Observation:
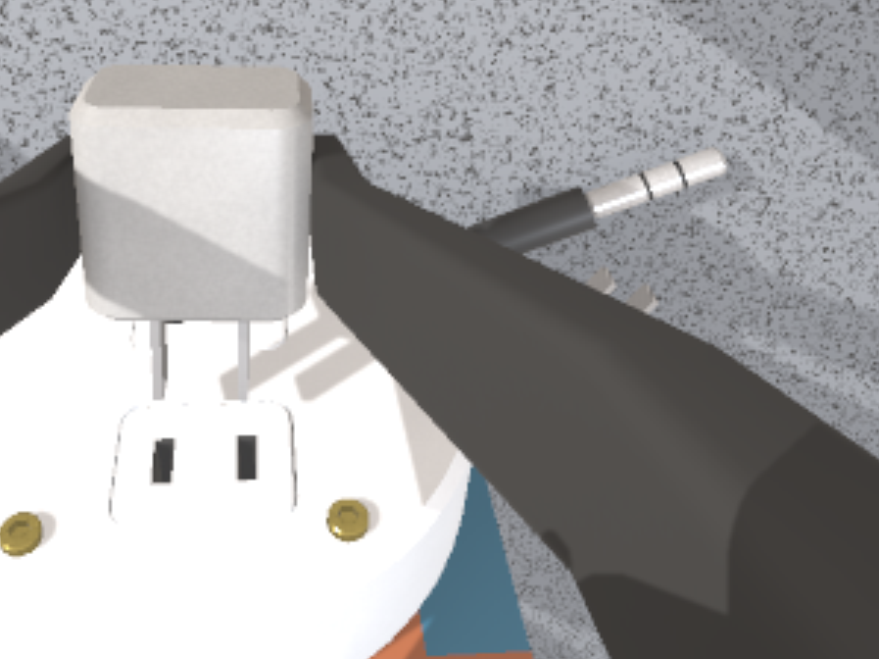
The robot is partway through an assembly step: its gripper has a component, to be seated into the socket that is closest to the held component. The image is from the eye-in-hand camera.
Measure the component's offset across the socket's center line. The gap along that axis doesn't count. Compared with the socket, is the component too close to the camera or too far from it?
Too far

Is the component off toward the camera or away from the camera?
away from the camera

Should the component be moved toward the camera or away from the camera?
toward the camera

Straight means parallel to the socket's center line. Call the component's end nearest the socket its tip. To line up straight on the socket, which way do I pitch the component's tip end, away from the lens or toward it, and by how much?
Away from the lens, 10°

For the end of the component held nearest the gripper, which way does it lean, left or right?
right

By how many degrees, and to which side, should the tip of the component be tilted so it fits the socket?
3° to the right

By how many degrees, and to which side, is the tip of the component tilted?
3° to the left
